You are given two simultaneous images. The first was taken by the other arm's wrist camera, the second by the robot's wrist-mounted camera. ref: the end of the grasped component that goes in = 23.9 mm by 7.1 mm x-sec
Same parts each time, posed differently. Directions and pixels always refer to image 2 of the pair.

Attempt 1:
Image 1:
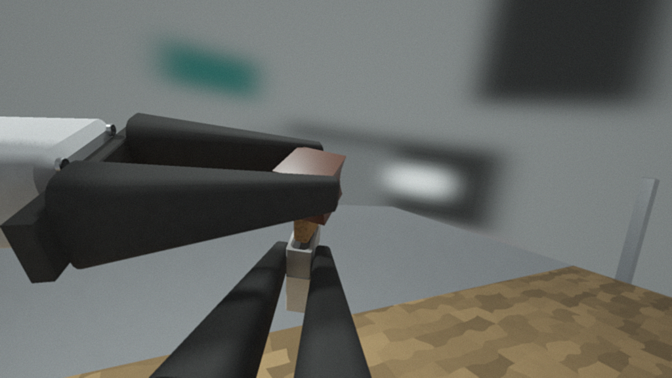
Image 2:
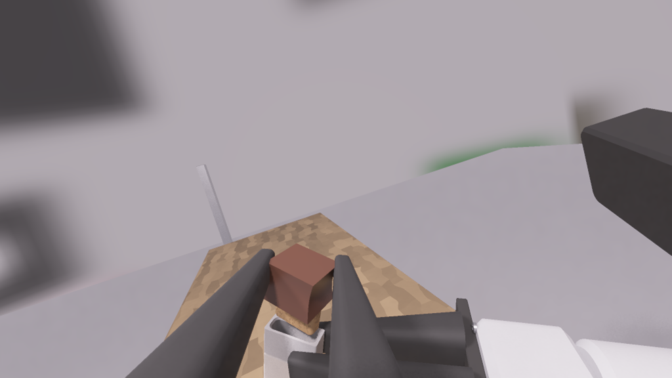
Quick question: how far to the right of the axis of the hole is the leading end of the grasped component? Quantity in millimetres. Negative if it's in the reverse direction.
0.7
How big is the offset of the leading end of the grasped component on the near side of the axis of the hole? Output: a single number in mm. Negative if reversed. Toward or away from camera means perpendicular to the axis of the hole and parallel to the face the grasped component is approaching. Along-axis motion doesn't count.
-1.8
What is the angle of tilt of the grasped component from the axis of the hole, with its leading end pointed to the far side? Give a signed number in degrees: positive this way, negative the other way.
1.5
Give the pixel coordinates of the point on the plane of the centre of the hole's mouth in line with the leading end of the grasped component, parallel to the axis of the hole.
[296, 326]

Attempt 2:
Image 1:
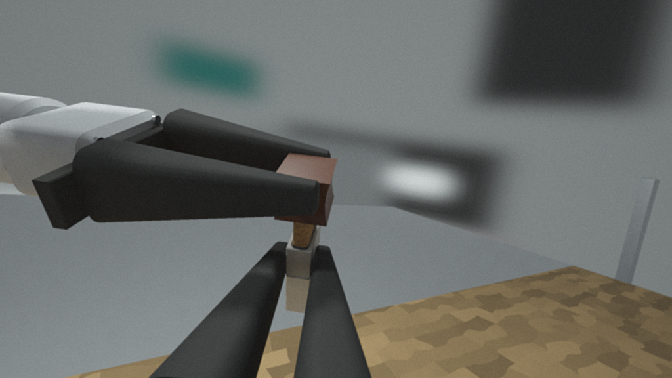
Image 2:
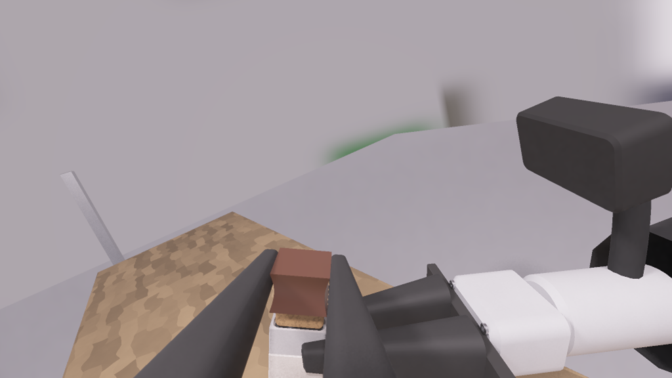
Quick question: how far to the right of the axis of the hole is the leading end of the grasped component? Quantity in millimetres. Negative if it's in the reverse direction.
0.0
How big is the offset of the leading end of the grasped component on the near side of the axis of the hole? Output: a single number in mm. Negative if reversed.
0.0
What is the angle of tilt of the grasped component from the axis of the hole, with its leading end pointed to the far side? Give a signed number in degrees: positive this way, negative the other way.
0.0
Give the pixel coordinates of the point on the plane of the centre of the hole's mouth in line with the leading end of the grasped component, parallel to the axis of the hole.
[299, 322]

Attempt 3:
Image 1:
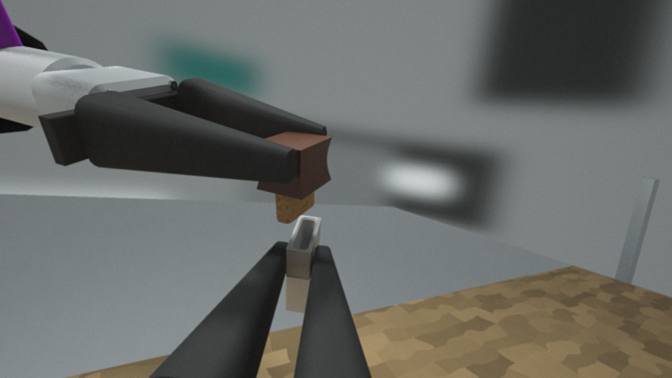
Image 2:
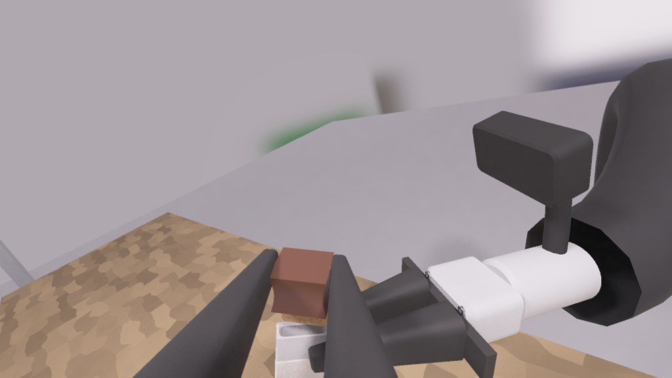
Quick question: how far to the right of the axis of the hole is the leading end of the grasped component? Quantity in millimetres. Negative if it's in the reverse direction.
0.6
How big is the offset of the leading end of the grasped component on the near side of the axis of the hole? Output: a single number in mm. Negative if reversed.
4.4
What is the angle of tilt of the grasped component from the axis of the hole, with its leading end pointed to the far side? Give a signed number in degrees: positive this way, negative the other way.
4.9
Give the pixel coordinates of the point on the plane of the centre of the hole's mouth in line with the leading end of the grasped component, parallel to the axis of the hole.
[304, 334]

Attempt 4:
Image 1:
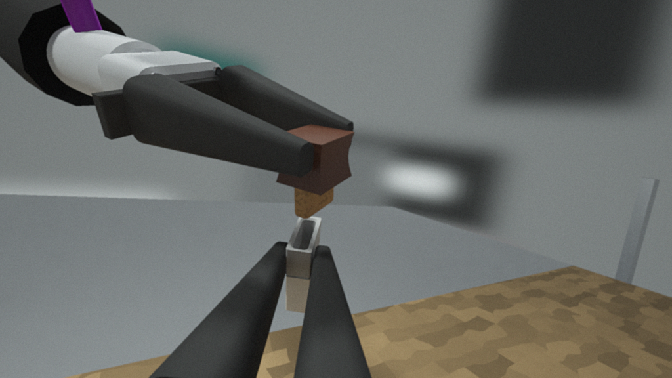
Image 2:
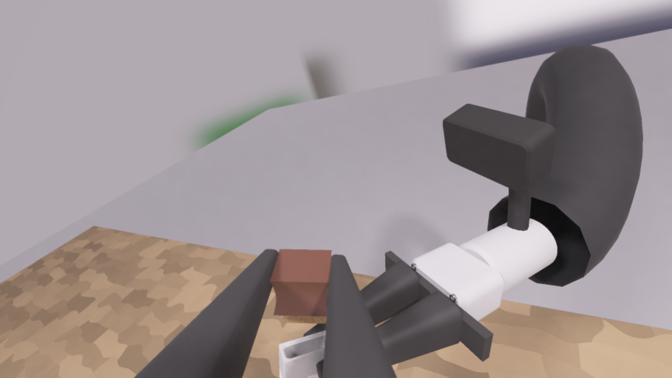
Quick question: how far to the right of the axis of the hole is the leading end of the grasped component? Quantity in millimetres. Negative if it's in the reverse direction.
-1.7
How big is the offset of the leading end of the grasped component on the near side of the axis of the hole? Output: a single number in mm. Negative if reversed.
-3.8
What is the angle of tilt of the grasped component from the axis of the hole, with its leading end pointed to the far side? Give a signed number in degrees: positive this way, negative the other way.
4.2
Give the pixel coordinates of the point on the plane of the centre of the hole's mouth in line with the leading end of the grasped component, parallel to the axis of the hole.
[305, 339]

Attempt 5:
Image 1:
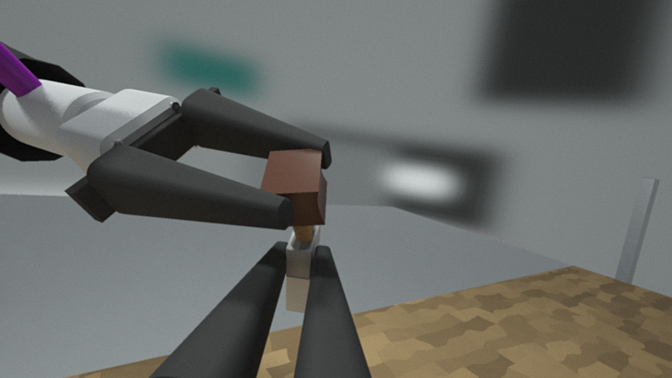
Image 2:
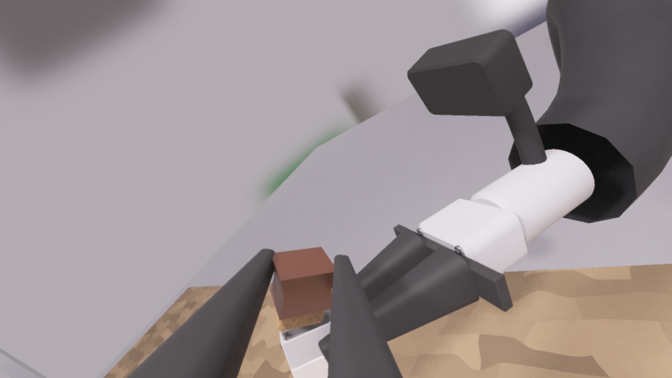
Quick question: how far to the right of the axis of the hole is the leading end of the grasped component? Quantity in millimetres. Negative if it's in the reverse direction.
-2.8
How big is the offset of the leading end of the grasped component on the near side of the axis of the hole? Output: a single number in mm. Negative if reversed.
0.0
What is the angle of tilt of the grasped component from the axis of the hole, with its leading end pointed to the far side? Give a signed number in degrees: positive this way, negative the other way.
9.0
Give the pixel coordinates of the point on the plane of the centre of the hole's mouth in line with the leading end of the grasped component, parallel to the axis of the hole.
[301, 328]
